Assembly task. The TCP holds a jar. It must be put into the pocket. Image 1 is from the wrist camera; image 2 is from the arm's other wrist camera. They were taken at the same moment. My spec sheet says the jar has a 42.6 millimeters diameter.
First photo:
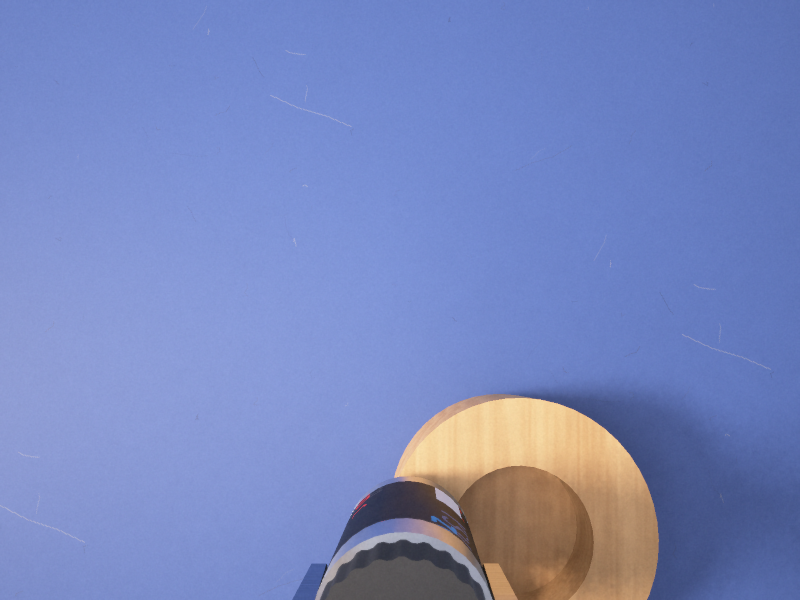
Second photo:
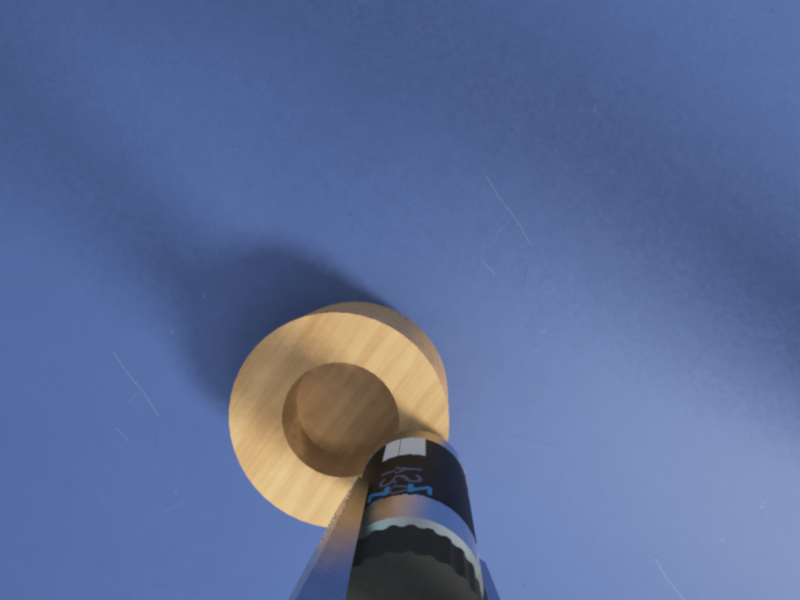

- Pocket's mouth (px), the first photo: (521, 540)
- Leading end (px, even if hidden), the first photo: (408, 538)
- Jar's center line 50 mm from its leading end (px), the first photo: (405, 594)
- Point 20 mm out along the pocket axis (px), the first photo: (533, 557)
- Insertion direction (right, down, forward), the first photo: [0.01, 0.12, 0.99]
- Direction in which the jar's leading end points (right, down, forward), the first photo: [0.02, 0.10, 1.00]
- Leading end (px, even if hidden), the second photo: (414, 477)
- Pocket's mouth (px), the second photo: (340, 420)
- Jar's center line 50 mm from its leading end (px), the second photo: (409, 547)
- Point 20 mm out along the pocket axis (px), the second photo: (329, 438)
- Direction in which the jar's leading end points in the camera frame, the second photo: [0.04, -0.09, 1.00]
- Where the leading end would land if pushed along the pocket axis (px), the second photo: (415, 474)
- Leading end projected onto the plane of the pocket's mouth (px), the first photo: (408, 536)
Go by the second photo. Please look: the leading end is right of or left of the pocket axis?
Right
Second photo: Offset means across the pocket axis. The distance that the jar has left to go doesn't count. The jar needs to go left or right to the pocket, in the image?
Left
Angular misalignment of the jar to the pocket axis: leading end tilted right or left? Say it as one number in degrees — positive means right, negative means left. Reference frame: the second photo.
-1
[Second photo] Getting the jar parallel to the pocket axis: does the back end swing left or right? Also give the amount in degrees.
Left, 1°
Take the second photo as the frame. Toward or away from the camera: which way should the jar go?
Toward the camera
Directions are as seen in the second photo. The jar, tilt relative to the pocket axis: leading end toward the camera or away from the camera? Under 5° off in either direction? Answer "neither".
neither
